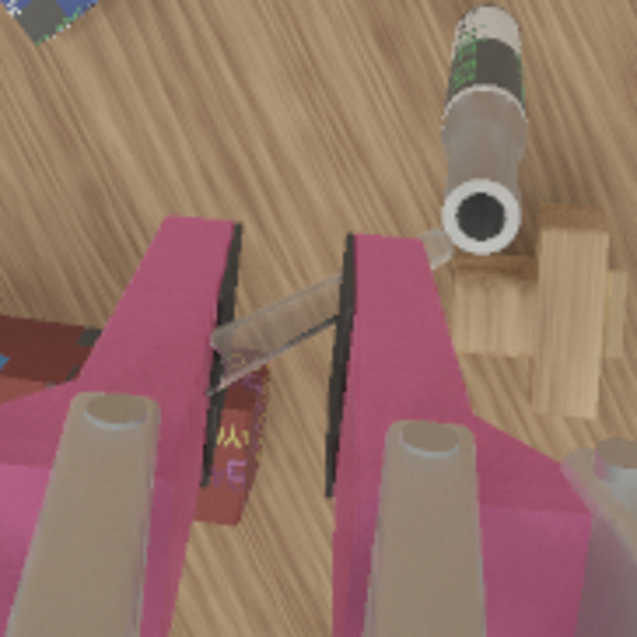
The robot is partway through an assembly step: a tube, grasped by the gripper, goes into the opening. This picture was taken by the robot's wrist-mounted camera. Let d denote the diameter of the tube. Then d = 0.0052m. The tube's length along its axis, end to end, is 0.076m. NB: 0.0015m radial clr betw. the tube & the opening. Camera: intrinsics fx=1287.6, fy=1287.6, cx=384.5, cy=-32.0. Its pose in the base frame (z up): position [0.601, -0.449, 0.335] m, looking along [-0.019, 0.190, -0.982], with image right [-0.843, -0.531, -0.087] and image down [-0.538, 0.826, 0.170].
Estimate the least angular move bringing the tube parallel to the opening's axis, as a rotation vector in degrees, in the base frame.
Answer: [-3, -19, 0]
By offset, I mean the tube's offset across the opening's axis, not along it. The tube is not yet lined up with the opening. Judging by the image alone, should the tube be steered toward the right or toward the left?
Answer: Toward the right
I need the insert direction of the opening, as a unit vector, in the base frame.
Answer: [0.00, 0.00, -1.00]
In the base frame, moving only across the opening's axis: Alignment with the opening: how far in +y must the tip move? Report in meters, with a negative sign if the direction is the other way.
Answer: -0.0029
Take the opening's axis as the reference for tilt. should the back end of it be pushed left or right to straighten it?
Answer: right
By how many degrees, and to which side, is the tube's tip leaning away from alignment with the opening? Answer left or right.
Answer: 15 degrees, right
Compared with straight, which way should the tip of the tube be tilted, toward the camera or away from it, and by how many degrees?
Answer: Toward the camera, 12°
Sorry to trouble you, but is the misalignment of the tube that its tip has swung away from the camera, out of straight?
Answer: Yes
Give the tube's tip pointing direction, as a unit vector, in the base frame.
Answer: [-0.32, 0.05, -0.95]
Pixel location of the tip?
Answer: (437, 246)
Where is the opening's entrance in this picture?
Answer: (481, 216)
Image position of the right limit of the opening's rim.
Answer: (506, 219)
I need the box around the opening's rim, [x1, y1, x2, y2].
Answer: [455, 192, 506, 241]
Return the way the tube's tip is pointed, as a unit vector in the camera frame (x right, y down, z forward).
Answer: [0.33, 0.06, 0.94]
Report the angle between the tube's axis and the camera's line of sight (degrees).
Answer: 19°
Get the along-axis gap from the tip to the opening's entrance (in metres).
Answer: 0.0142 m
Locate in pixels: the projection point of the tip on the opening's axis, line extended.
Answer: (479, 251)
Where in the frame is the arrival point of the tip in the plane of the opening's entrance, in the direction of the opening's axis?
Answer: (441, 212)
